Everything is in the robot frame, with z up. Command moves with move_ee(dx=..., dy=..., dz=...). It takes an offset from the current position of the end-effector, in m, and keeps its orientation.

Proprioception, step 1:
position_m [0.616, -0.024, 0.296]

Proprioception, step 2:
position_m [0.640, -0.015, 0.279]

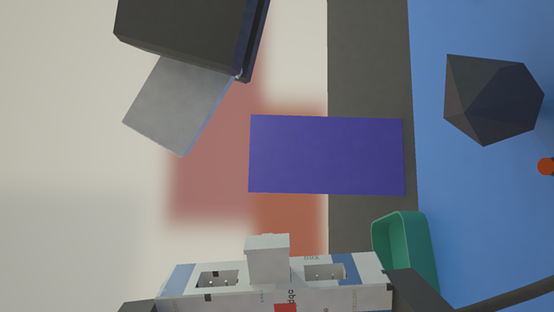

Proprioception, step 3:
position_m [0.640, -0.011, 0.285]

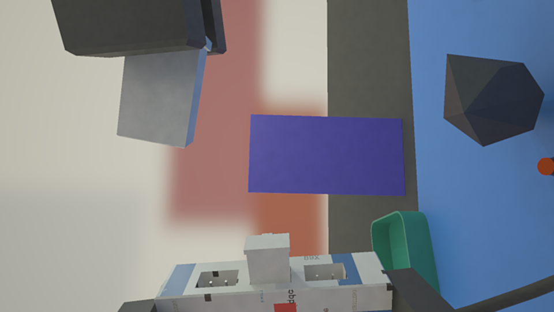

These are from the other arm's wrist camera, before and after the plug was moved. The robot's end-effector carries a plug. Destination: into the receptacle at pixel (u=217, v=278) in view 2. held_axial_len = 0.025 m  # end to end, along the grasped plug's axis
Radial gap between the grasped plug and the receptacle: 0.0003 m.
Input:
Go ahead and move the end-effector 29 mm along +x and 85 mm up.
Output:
move_ee(dx=0.029, dy=0.000, dz=0.085)
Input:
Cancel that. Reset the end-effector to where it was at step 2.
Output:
move_ee(dx=0.000, dy=-0.004, dz=-0.006)
